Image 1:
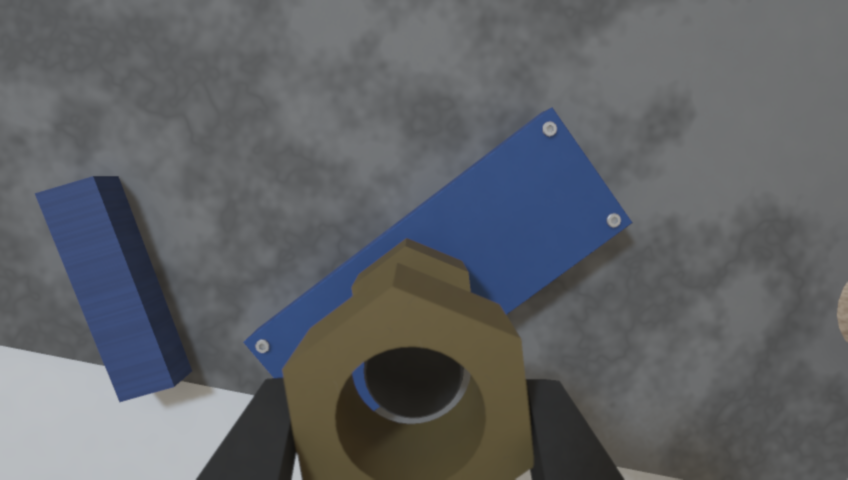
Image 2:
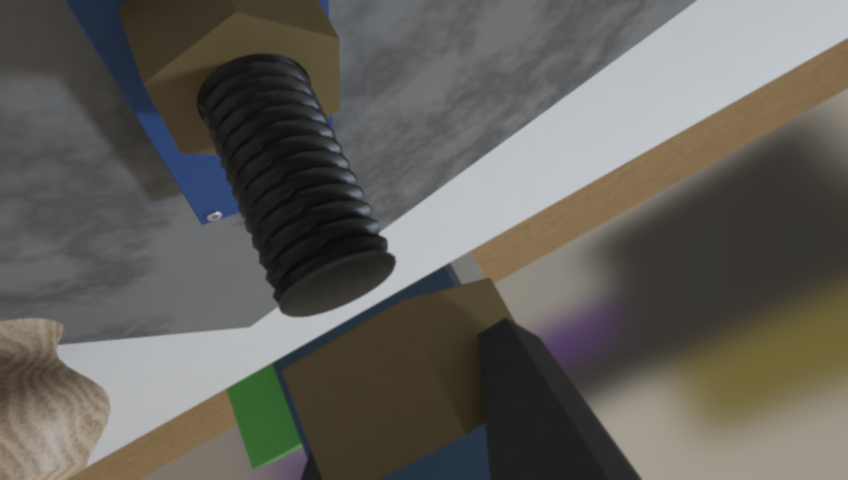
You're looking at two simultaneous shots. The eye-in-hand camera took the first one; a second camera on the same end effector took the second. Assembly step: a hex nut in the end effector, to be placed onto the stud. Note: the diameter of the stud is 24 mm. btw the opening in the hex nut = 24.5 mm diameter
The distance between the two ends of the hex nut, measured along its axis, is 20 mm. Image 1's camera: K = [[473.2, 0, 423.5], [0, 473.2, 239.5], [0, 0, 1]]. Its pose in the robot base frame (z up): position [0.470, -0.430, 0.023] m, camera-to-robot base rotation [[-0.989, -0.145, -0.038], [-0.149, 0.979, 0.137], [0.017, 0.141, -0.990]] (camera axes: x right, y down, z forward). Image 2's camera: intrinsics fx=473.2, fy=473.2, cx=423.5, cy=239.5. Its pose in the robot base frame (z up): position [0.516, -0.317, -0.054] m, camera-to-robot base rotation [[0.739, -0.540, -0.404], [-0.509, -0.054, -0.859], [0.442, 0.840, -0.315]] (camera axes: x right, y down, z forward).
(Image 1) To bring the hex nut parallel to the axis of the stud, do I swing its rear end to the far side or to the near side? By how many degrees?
0 deg
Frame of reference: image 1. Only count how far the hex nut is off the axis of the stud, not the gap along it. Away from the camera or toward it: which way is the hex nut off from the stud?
toward
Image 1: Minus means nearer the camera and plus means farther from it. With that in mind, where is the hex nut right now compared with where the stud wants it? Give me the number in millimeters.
-5.9 mm
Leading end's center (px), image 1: (411, 367)
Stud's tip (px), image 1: (413, 373)
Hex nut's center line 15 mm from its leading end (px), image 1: (411, 402)
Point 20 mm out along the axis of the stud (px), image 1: (412, 417)
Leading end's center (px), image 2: (388, 335)
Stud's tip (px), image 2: (341, 289)
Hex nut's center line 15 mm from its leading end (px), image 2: (423, 411)
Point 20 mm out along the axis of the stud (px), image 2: (386, 390)
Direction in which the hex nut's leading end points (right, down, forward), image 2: [-0.44, -0.84, 0.31]
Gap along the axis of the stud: 10.7 mm
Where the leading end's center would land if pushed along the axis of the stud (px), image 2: (365, 285)
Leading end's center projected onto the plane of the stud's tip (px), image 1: (412, 348)
